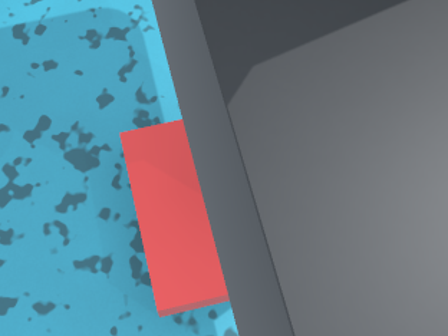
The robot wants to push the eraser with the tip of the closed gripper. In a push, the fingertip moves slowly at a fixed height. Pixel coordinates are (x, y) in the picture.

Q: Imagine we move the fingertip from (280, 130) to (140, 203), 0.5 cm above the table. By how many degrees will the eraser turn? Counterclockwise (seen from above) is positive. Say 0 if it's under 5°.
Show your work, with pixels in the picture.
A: In the picture, it goes mostly left.
The center of mass is at (174, 214).
The push's line passes above the center of mass.
Pushing left, above the center of mass, turns it counterclockwise.
Answer: 48
